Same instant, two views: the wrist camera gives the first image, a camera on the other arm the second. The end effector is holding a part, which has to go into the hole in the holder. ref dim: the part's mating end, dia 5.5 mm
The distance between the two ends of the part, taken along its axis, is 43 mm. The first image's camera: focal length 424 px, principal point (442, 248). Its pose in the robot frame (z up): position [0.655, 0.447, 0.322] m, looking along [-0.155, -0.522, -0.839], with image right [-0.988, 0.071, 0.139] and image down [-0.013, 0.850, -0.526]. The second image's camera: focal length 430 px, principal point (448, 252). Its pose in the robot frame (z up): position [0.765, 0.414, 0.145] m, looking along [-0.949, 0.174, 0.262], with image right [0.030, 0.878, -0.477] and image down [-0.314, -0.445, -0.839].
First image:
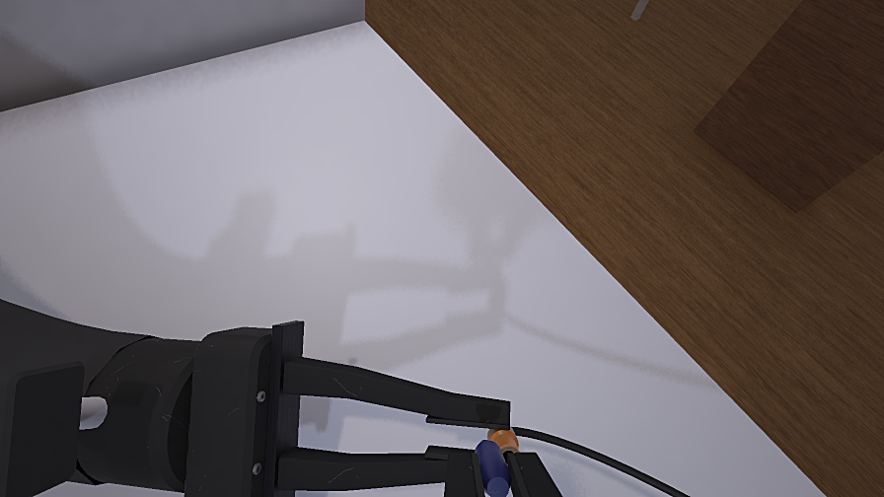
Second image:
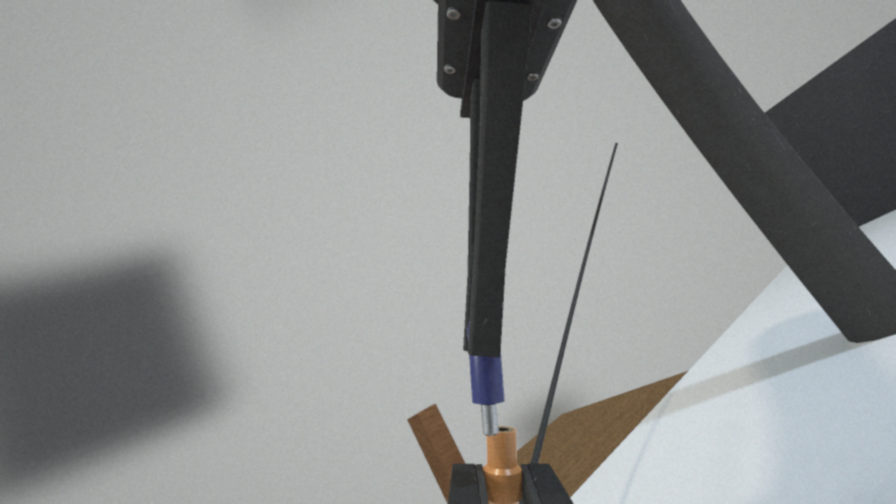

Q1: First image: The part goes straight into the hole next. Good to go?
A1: No. Swing the part's back end 3° farther from the camera, pivoting on its leading end. Move the part 8.2 mm right and 8.2 mm farther from the camera. Then push it straight in.

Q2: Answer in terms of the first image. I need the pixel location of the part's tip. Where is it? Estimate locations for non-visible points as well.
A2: (485, 445)

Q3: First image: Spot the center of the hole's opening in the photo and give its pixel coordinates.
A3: (508, 457)

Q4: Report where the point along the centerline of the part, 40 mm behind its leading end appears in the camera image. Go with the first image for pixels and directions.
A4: (497, 485)

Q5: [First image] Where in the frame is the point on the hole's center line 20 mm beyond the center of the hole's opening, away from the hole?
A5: (516, 479)

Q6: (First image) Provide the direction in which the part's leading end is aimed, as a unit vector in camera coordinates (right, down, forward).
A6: [0.00, 0.12, 0.99]

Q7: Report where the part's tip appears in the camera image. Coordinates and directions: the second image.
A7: (490, 434)

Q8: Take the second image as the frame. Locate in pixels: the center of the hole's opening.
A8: (501, 429)

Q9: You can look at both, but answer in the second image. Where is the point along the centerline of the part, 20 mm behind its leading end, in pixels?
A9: (486, 374)

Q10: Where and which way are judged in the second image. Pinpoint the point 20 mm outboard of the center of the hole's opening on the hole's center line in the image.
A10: (500, 372)

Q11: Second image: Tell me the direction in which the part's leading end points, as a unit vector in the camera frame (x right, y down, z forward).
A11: [0.06, 0.99, -0.16]

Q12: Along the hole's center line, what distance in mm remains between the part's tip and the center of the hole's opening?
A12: 0.7 mm

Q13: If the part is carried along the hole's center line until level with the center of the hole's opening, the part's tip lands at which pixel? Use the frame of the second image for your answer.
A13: (490, 436)

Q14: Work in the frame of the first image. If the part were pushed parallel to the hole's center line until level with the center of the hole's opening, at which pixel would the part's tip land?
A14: (485, 444)
